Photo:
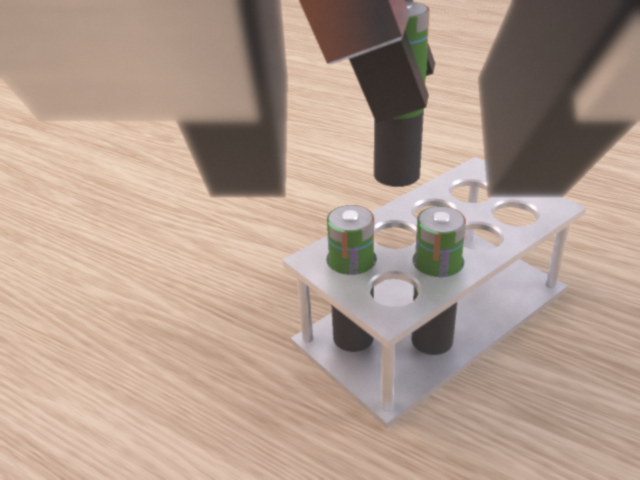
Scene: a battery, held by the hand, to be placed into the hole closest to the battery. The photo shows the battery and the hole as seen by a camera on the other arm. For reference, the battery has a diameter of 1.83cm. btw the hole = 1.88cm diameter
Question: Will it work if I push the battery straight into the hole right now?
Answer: Yes. It's lined up and straight, so push it straight in.
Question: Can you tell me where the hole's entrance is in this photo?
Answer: (394, 233)
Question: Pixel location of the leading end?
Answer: (396, 175)
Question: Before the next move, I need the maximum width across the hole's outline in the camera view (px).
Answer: 45 px
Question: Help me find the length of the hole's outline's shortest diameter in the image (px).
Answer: 26 px
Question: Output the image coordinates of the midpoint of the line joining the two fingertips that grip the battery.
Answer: (407, 92)
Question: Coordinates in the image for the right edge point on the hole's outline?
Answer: (417, 234)
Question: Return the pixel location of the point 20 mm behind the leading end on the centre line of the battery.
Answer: (398, 129)
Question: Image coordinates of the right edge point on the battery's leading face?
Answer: (420, 175)
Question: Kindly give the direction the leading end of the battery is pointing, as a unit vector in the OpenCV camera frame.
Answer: [0.04, 0.80, 0.60]
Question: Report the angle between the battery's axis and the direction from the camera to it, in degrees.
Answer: 59°
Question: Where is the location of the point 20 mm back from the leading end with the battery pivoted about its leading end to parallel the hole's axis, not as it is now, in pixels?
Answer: (398, 129)
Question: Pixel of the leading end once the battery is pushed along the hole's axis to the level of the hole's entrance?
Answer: (395, 234)
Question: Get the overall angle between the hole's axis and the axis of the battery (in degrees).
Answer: 0°
